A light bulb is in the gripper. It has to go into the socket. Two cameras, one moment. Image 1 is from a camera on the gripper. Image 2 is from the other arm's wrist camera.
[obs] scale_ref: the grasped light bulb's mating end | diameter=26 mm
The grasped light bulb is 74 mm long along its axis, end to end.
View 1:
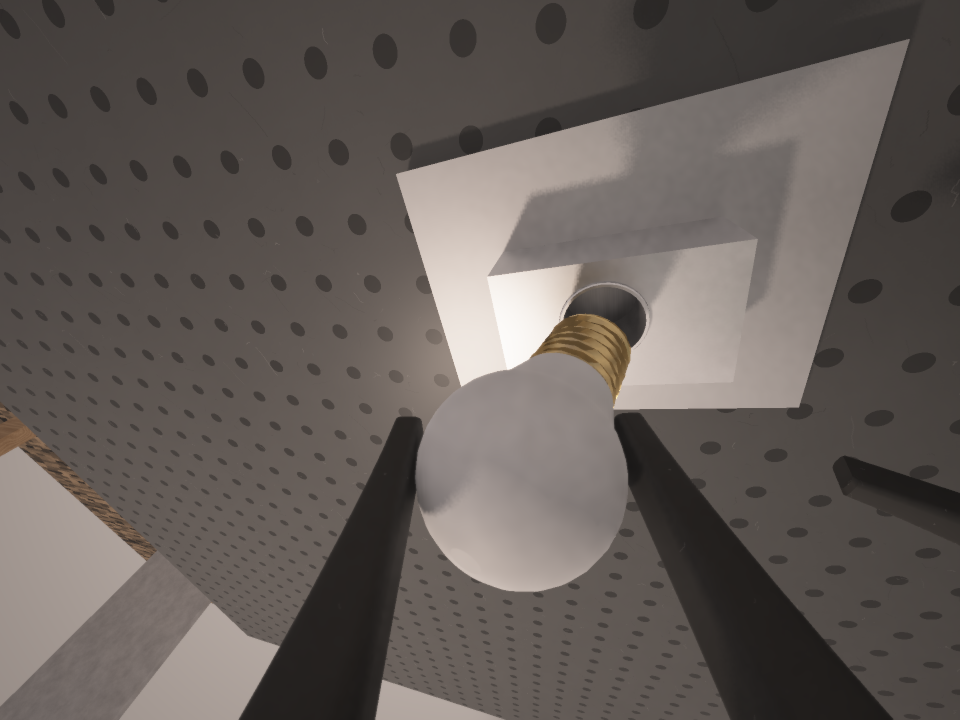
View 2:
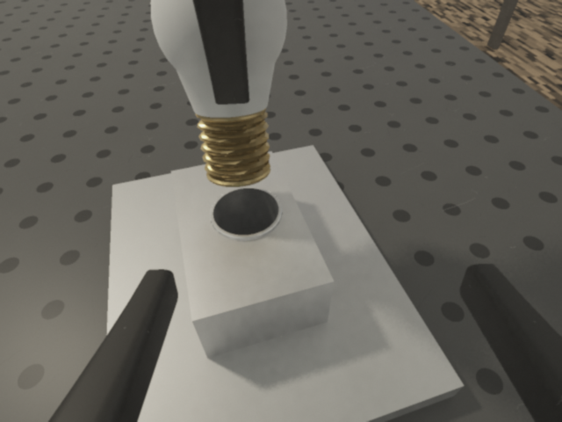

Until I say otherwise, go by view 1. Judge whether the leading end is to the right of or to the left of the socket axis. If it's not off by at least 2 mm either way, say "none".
Left
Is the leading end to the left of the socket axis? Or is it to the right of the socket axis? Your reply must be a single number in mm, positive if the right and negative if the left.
-5
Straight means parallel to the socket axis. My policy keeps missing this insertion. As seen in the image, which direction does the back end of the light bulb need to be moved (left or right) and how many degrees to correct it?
Right, 15.5 degrees
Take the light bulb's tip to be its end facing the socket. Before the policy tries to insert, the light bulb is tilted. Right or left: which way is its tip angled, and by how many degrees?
Right, 15.5 degrees
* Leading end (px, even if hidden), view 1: (588, 349)
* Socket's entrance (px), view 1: (603, 324)
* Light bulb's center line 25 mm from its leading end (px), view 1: (562, 393)
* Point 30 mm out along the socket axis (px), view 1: (607, 373)
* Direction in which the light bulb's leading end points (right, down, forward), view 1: [0.50, -0.49, 0.71]
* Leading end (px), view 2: (238, 174)
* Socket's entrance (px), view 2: (246, 210)
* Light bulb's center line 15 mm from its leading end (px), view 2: (234, 137)
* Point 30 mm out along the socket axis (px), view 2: (238, 151)
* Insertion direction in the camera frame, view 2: [0.02, 0.70, 0.72]
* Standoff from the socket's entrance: 16 mm
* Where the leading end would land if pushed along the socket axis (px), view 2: (242, 202)
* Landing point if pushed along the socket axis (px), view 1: (588, 326)
